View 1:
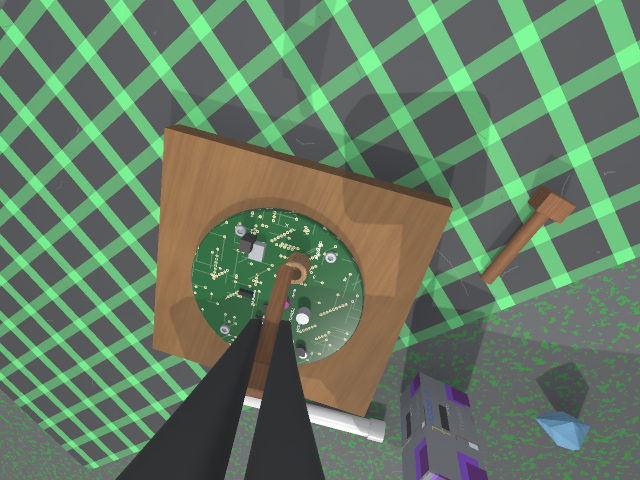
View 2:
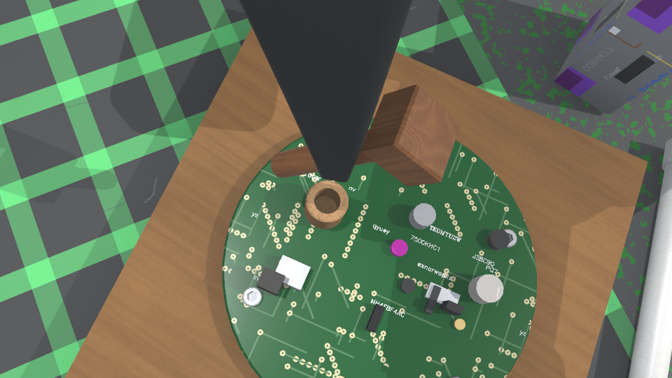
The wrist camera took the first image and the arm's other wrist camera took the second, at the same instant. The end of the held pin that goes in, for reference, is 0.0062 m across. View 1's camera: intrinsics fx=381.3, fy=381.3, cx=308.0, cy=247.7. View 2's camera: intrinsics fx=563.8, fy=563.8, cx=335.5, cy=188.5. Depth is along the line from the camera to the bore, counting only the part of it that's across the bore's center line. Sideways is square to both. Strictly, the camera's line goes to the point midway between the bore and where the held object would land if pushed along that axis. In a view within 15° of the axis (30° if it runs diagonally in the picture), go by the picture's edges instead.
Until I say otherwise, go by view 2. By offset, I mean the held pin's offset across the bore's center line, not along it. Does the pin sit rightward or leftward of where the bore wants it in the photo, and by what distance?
Leftward, 12.3 mm
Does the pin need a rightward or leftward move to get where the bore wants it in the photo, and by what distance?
Rightward, 12.3 mm
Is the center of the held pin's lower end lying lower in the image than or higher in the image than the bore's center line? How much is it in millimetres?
higher, 3.8 mm
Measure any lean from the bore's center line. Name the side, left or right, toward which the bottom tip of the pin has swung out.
left
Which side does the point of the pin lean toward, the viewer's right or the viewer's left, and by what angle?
The viewer's left, 30.7°
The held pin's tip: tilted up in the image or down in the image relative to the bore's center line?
up
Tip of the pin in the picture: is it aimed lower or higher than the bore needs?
higher
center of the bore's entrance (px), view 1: (294, 273)
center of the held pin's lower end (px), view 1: (286, 268)
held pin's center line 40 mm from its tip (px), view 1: (259, 368)
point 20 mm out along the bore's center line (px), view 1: (283, 296)
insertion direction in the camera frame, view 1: [0.19, -0.41, 0.89]
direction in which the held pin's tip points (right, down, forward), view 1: [0.19, -0.82, 0.54]
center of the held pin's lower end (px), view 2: (282, 164)
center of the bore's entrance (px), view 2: (327, 200)
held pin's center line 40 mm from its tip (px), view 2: (396, 140)
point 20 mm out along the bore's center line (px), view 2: (334, 181)
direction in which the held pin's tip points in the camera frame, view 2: [-0.59, 0.07, 0.80]
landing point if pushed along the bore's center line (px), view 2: (281, 186)
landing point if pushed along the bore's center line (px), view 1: (297, 248)
